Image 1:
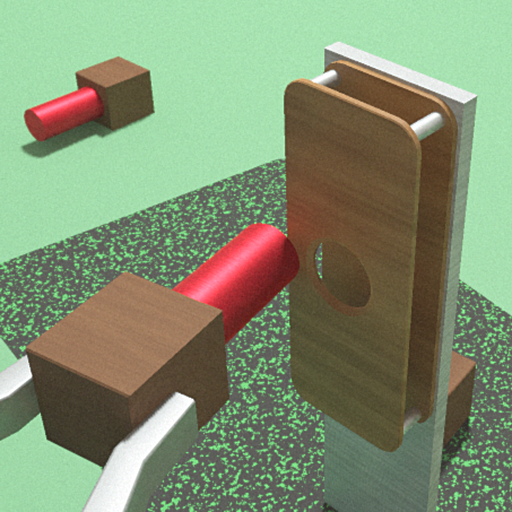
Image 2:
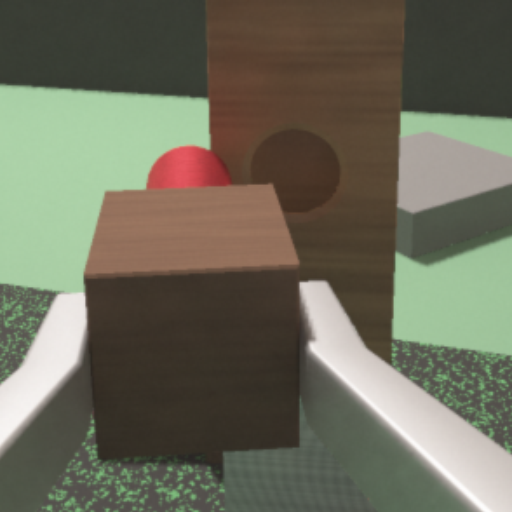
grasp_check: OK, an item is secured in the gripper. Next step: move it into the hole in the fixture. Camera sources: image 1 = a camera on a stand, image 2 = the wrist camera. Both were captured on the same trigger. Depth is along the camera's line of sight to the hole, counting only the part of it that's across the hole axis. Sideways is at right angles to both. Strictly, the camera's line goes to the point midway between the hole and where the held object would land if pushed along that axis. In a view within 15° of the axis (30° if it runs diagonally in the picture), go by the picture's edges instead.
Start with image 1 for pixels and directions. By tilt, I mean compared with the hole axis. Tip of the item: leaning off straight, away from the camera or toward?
Away

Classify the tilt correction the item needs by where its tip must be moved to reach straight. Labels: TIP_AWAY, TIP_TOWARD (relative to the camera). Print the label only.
TIP_TOWARD

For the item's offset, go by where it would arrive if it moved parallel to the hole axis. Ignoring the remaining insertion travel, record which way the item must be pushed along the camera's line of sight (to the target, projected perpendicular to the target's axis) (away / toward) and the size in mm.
Toward, 21.1 mm

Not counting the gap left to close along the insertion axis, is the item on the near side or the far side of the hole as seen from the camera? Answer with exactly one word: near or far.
far

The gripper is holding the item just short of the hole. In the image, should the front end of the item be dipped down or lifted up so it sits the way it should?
down

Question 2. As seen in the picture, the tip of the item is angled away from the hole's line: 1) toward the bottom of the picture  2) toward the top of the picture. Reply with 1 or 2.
2
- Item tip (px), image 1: [270, 253]
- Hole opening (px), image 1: [339, 277]
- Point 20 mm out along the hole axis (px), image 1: [294, 309]
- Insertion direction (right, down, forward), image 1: [0.58, -0.40, 0.71]
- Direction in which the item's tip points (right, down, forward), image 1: [0.43, -0.45, 0.78]
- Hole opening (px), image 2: [294, 173]
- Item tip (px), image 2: [189, 186]
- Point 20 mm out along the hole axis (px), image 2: [292, 202]
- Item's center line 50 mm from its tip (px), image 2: [192, 273]
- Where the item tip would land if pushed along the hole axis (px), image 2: [190, 183]
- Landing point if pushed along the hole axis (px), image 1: [274, 250]

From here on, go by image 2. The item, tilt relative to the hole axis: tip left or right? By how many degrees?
Left, 10 degrees
